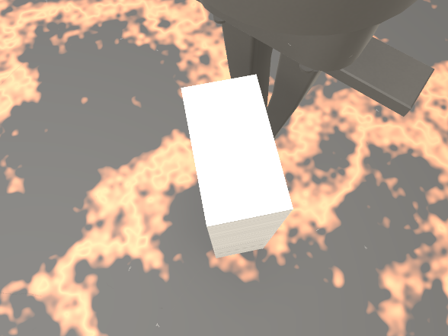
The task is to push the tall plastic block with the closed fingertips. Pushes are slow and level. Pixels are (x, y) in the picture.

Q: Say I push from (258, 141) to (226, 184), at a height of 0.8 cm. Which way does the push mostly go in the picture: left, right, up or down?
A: down

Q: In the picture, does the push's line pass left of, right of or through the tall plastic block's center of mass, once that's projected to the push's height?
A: Left of it

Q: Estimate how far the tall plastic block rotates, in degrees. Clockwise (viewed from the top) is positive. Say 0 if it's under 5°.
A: -17
